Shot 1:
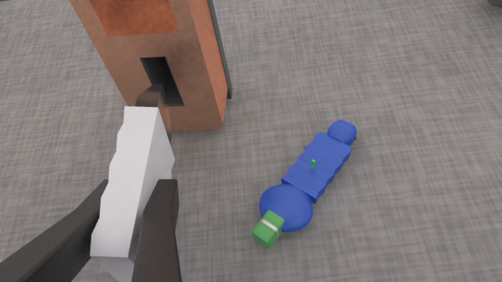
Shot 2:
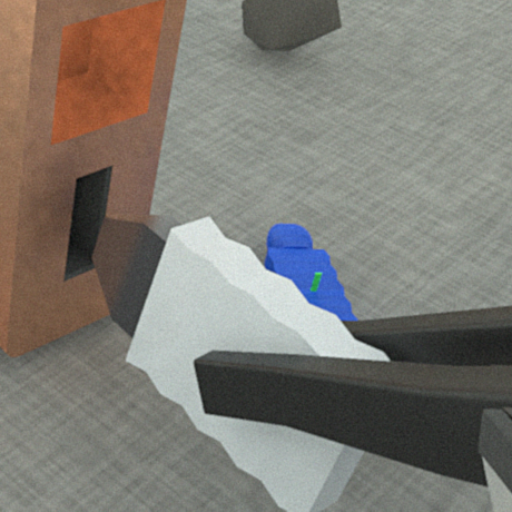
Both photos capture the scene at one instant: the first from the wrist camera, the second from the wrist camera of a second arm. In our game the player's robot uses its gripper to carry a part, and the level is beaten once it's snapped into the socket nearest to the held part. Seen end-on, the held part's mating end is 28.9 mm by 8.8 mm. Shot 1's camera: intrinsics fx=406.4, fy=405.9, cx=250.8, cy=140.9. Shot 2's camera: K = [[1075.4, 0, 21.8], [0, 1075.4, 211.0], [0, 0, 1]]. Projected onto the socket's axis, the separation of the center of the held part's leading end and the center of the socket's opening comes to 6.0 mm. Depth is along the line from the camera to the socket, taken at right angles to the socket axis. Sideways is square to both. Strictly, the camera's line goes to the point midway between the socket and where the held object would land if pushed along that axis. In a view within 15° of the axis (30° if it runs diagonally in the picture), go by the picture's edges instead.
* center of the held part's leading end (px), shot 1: (160, 92)
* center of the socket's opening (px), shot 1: (163, 83)
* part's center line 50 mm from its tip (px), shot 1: (139, 197)
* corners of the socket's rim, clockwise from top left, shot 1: (142, 59), (164, 58), (182, 104), (162, 105)
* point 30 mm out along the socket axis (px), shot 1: (149, 137)
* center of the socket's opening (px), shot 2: (87, 224)
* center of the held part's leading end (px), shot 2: (103, 236)
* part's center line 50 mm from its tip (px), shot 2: (252, 365)
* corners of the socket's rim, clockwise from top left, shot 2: (78, 180), (109, 169), (95, 265), (66, 277)
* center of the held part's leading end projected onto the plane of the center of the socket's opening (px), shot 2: (88, 223)
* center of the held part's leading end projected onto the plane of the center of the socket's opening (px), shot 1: (163, 83)
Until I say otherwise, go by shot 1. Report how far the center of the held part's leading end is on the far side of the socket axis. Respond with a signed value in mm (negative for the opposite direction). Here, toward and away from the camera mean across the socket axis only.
-0.3
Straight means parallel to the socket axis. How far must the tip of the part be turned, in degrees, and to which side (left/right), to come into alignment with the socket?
2 degrees, right
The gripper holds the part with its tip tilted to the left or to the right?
The tip is tilted to the left.
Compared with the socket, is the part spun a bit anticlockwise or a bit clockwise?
clockwise
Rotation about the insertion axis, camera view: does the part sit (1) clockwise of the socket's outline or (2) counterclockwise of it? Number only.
1
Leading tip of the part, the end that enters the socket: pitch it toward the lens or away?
Away
